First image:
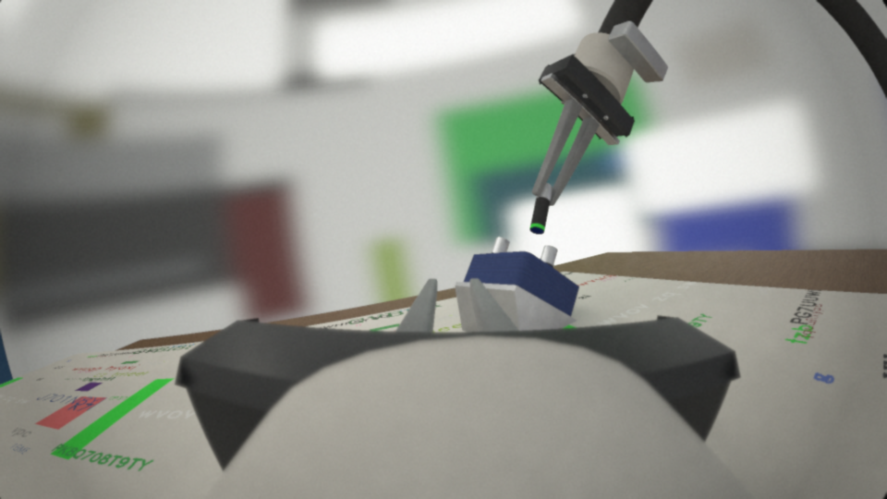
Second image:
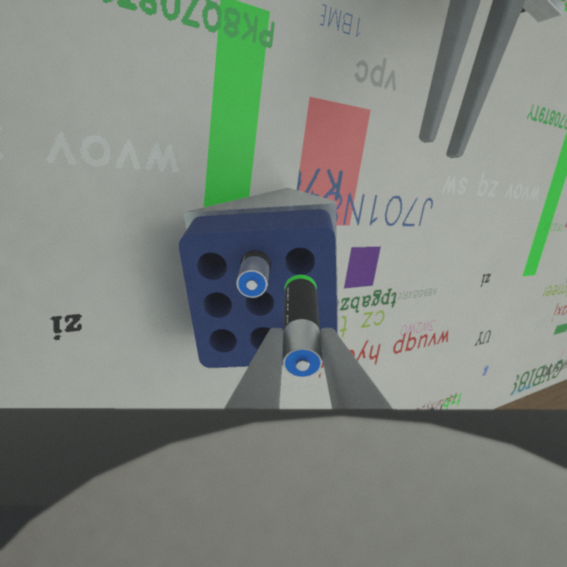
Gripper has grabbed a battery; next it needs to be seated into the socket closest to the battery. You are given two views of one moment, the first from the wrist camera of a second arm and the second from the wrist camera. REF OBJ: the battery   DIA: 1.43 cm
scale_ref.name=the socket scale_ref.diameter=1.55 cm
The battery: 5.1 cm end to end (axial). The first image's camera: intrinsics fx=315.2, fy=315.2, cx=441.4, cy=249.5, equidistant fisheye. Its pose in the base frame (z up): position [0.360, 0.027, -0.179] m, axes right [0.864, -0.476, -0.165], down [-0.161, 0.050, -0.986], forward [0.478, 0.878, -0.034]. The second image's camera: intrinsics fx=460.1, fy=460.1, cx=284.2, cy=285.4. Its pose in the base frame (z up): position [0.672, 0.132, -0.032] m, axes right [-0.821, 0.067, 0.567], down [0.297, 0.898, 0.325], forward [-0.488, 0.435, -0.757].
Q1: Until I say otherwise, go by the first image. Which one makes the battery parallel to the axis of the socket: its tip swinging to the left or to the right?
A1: Left

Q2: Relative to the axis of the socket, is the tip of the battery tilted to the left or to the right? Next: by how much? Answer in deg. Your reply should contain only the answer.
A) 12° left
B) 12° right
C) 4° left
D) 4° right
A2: D

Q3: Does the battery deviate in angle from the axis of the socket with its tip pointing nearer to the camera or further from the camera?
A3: Nearer

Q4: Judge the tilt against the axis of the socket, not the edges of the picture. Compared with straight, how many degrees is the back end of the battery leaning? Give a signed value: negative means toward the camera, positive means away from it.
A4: +5°
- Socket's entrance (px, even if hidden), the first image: (527, 261)
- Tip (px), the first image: (536, 231)
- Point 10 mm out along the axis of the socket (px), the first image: (531, 250)
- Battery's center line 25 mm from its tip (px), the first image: (541, 208)
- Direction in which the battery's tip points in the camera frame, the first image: [-0.31, 0.88, -0.36]
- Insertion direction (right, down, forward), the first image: [-0.37, 0.89, -0.25]
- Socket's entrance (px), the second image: (299, 261)
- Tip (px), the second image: (300, 287)
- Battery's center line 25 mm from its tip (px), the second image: (301, 321)
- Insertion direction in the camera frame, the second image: [0.02, -0.44, 0.90]
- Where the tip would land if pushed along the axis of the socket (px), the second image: (299, 262)
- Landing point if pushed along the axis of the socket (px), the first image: (527, 261)

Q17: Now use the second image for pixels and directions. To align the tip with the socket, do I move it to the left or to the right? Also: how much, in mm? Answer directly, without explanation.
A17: Right, 0.1 mm

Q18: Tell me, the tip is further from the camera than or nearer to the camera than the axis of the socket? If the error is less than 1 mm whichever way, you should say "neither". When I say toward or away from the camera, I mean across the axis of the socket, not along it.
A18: neither
